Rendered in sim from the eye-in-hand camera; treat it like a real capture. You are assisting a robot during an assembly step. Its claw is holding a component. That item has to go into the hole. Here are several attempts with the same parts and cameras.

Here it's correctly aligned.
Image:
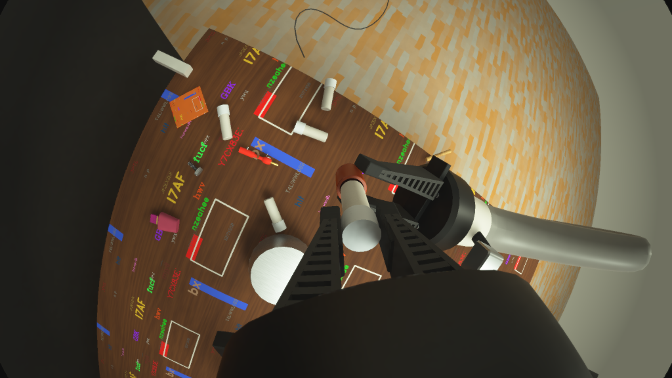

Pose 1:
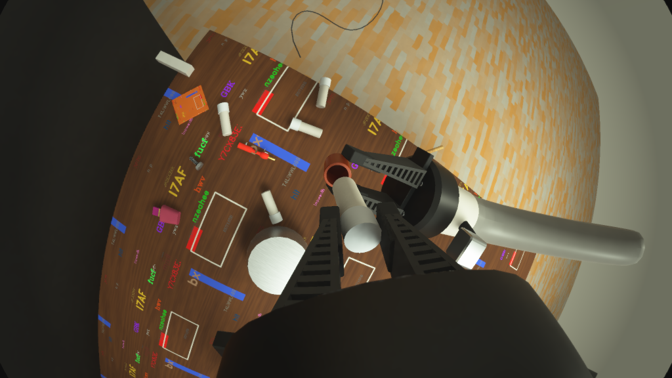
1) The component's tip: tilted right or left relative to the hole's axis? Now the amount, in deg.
6° left

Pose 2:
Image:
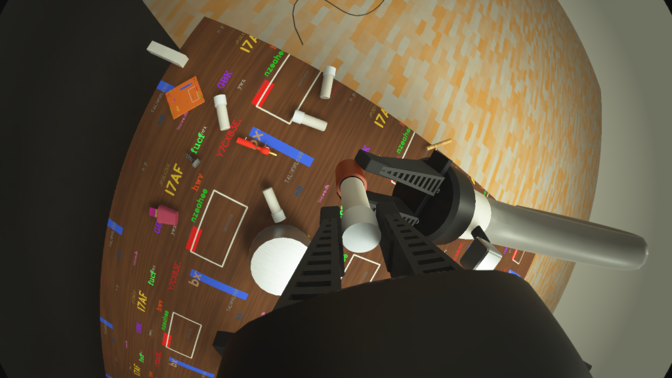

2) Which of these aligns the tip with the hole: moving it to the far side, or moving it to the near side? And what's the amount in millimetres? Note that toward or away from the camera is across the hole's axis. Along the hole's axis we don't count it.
0.2 mm to the far side

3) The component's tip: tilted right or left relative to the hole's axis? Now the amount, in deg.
0°

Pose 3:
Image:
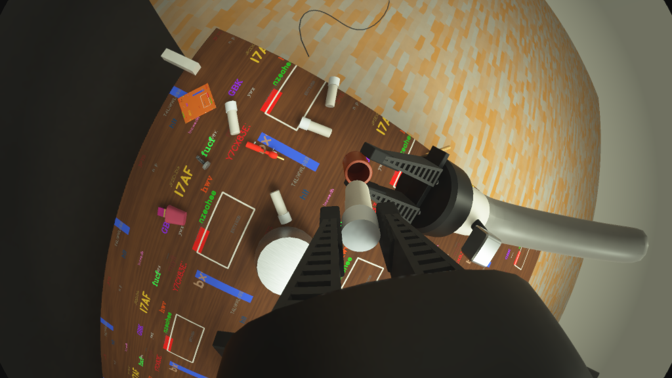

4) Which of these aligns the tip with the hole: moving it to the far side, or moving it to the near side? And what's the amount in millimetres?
4.3 mm to the near side

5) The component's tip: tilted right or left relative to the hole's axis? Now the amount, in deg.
4° right

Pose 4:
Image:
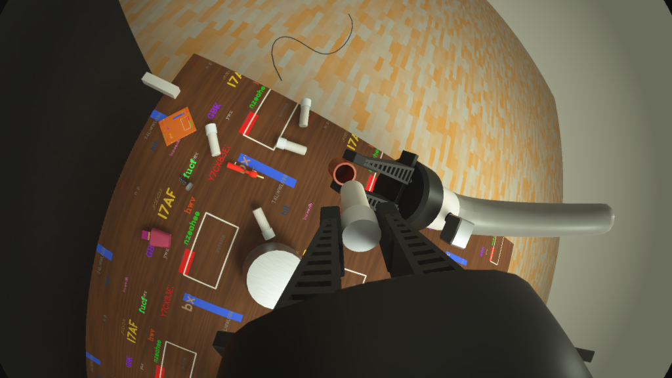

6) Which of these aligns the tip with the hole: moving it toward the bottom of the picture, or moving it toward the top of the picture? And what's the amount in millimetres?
0.4 mm up

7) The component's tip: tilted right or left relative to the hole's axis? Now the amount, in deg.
9° right

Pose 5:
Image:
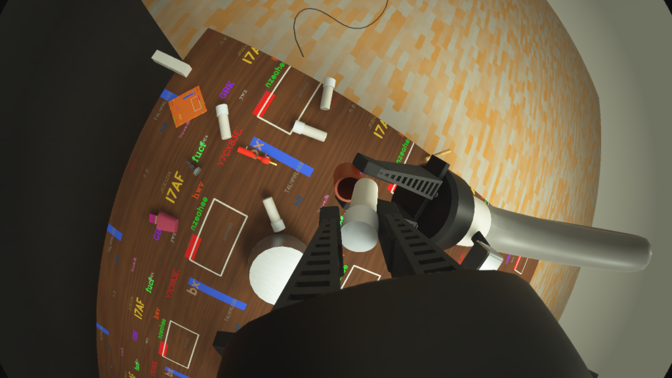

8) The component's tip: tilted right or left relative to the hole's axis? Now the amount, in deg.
12° right

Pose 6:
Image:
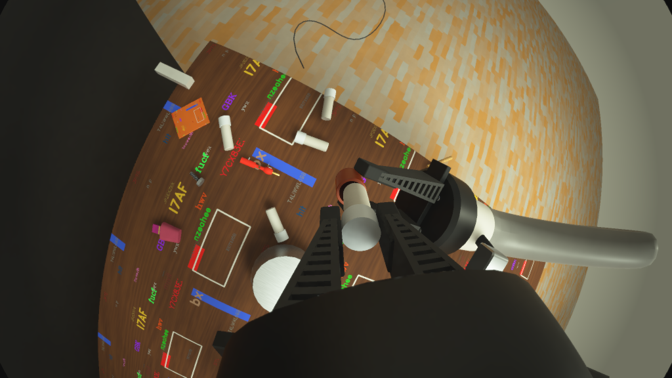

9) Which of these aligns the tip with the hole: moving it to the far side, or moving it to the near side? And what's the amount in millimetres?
0.9 mm to the near side

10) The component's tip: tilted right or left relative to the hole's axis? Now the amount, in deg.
2° right

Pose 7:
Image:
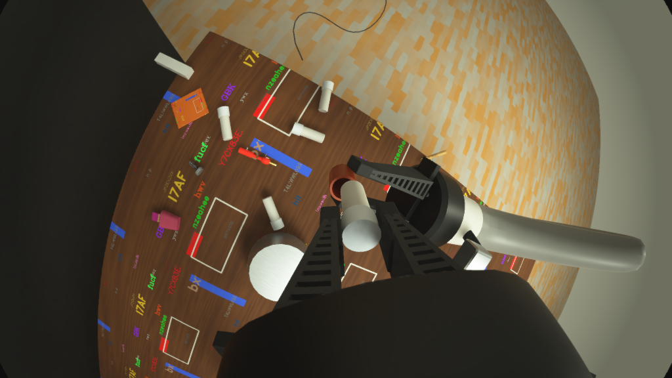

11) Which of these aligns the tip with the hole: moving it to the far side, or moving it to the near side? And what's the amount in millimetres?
2.9 mm to the far side

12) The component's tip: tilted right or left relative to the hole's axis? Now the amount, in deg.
0°
